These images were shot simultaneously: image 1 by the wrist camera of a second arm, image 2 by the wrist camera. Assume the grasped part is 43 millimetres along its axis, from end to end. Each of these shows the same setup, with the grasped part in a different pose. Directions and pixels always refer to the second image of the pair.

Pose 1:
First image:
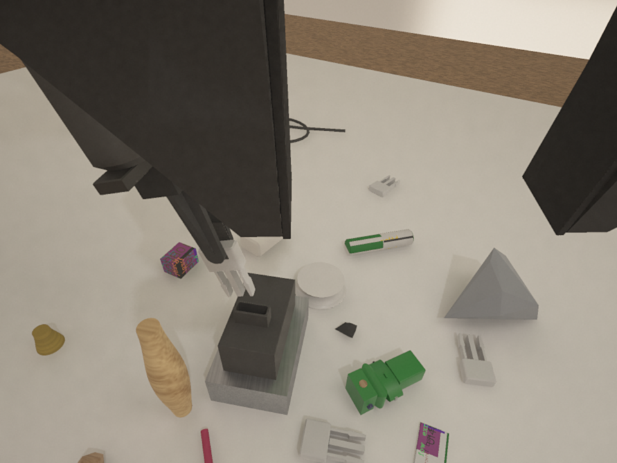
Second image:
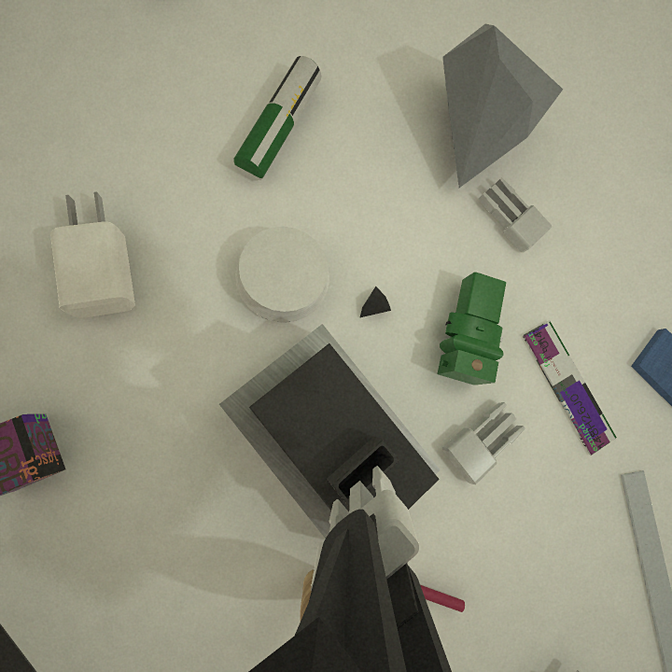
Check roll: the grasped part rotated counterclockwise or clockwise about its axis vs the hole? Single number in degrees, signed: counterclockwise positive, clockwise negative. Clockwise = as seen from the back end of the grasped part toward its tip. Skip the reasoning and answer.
2
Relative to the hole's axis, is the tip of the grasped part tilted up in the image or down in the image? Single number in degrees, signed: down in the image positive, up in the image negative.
-10
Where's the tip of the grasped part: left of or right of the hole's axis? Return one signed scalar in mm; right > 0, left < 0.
-5
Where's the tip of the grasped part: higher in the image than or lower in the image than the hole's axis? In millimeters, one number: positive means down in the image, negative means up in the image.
4
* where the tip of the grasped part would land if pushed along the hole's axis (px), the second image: (352, 483)

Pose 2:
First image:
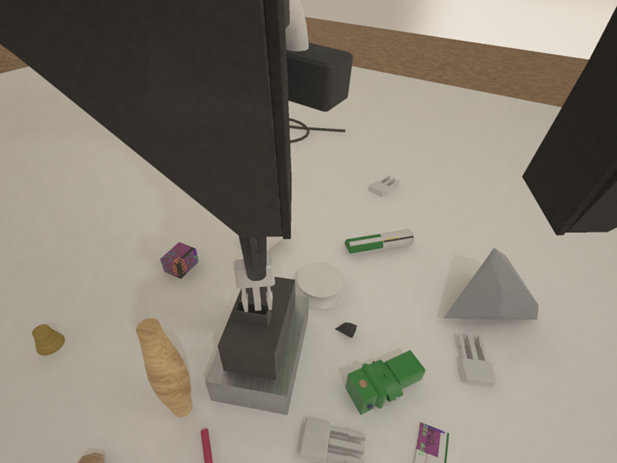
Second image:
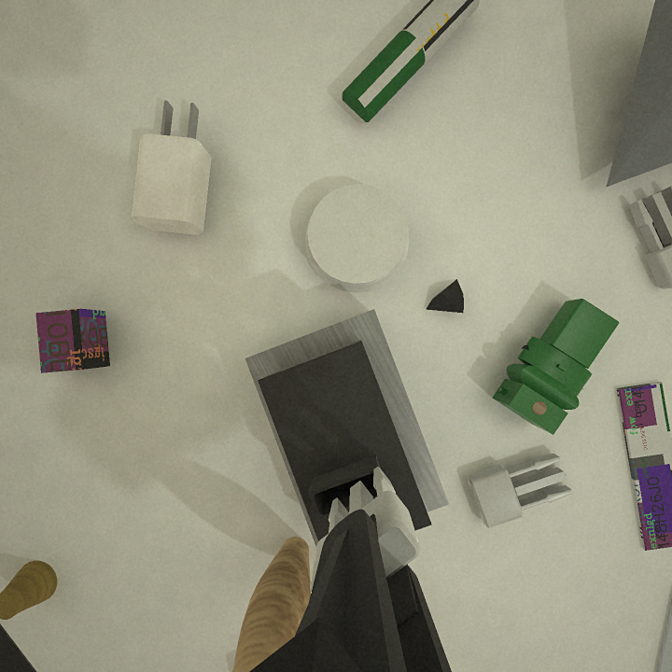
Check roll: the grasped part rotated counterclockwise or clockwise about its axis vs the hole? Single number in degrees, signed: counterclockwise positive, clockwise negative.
17
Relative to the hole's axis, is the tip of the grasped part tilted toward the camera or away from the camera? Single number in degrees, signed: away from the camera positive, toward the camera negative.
0
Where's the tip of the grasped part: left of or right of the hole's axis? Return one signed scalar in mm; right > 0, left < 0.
4
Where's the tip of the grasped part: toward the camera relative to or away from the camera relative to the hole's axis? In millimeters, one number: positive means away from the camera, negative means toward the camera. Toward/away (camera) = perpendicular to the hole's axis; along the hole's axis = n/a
-2
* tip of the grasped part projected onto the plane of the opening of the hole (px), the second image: (361, 489)
